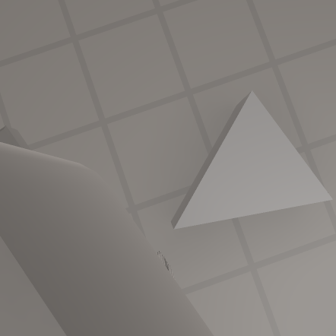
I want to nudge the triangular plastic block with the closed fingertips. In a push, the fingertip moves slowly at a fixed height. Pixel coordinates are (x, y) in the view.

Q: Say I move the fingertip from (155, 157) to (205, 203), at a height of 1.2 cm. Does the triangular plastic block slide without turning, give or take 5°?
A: No.
